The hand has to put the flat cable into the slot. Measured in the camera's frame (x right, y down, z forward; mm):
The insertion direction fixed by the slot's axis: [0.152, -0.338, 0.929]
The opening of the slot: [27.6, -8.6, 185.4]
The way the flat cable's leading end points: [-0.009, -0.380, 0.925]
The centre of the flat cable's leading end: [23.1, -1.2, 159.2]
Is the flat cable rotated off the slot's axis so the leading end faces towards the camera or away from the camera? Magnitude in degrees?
towards, 2 degrees
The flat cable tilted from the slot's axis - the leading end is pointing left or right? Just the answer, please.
left
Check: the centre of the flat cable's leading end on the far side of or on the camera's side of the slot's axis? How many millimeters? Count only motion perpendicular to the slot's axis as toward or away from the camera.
camera's side, 2.0 mm
